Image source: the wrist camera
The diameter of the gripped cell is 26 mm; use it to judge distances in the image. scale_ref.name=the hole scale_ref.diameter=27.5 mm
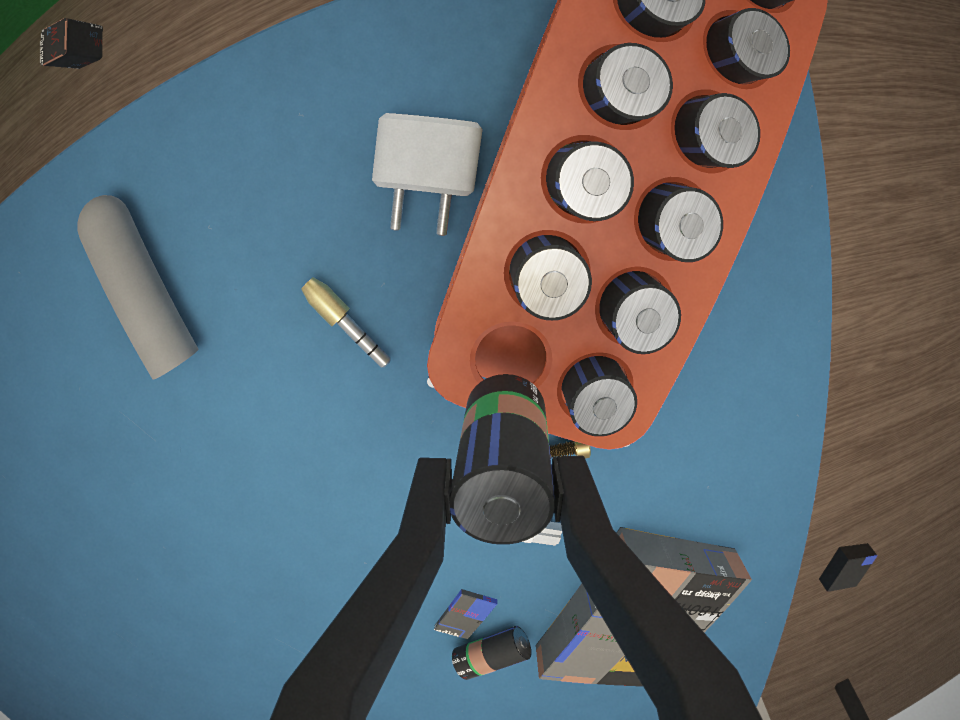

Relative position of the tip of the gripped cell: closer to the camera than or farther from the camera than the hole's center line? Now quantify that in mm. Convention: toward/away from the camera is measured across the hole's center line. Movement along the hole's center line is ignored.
4.1 mm farther

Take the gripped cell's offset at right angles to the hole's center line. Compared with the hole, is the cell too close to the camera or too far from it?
Too far

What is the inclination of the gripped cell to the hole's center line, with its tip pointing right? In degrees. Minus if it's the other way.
4

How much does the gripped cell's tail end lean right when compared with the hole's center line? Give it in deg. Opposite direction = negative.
-4
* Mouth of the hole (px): (511, 360)
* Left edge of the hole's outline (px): (475, 365)
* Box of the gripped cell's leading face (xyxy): [466, 373, 545, 442]
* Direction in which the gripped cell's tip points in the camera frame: [0.06, -0.40, 0.92]
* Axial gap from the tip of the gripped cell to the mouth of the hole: 29.5 mm
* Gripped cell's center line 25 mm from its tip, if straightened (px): (510, 451)
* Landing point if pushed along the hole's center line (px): (501, 371)
